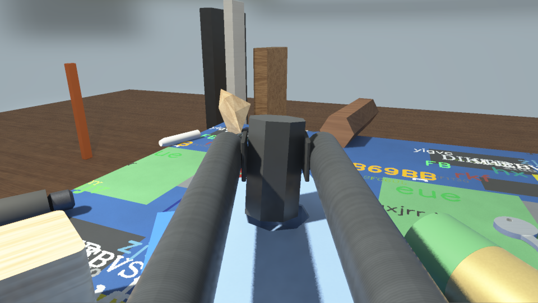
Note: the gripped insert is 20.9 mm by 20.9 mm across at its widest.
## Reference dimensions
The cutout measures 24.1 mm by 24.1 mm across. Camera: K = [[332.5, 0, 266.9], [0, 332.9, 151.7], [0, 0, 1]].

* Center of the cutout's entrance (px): (276, 213)
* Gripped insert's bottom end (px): (271, 210)
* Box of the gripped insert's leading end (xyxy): [245, 200, 297, 222]
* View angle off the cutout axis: 61°
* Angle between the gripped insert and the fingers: 96°
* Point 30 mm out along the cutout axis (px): (277, 143)
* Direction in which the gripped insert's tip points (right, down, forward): [-0.06, 0.97, 0.22]
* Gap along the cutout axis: 1.5 mm
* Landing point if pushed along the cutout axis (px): (271, 213)

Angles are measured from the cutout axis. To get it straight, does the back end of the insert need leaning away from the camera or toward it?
Toward the camera

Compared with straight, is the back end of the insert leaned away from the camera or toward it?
Away from the camera
